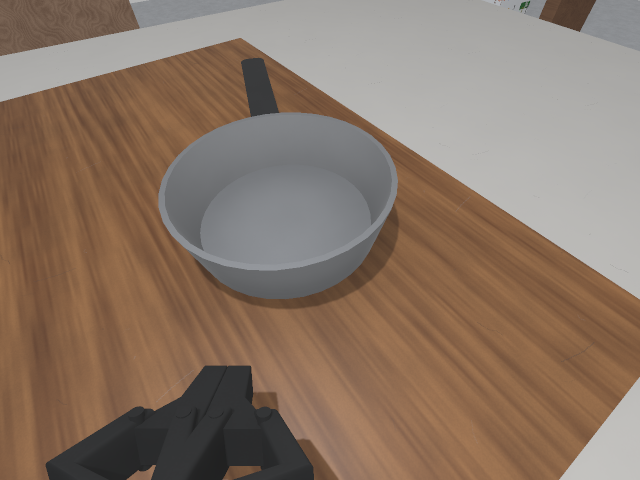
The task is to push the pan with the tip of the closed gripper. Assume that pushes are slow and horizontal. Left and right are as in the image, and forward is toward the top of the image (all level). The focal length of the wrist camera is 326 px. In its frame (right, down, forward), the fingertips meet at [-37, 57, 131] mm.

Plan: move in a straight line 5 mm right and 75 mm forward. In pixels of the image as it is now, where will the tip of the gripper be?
[262, 236]

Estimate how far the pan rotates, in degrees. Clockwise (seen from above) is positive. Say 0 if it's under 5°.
0

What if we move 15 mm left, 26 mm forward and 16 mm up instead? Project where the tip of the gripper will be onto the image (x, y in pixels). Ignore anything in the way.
[196, 305]
